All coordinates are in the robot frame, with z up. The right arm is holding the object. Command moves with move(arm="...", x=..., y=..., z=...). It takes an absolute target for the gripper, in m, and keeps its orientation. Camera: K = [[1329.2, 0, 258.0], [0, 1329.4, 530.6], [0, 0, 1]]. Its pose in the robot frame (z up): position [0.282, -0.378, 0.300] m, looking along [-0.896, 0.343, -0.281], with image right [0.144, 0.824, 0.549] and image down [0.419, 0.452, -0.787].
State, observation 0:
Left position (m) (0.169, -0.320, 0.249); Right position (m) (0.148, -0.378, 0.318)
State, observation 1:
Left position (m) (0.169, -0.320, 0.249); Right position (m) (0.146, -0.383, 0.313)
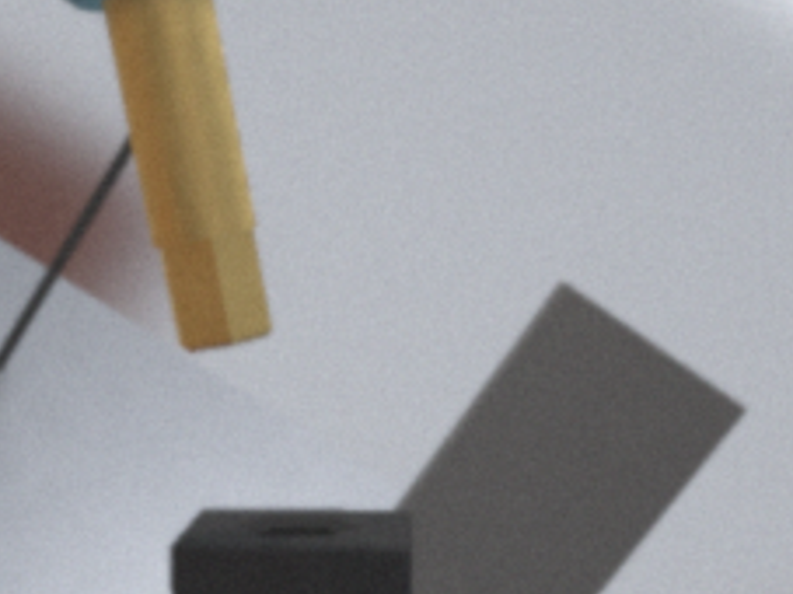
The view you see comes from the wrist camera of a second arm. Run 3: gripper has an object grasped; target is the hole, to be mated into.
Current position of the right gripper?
(0.146, -0.383, 0.313)

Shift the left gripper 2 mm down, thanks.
move(arm="left", x=0.169, y=-0.320, z=0.247)

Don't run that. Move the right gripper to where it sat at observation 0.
move(arm="right", x=0.148, y=-0.378, z=0.318)
